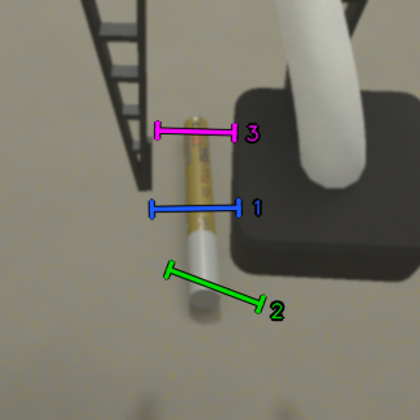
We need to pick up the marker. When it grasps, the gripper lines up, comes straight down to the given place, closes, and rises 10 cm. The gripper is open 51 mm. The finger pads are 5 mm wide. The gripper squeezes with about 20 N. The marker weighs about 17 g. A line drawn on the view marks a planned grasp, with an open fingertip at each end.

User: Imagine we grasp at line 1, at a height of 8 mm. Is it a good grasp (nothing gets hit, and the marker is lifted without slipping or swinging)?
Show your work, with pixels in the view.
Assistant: Open fingertips: (151, 209) and (238, 207)
Way in: clear.
The fingers overlap it by 8 mm from their tips.
Width at the pads: 15 mm
Once gripped, the pads press on it about 5° from head-on.
Weight: about 17 g
Center of mass: (199, 201), 5 mm horizontally from the middle of where it's gripped
The pads can hold that.
Answer: Yes
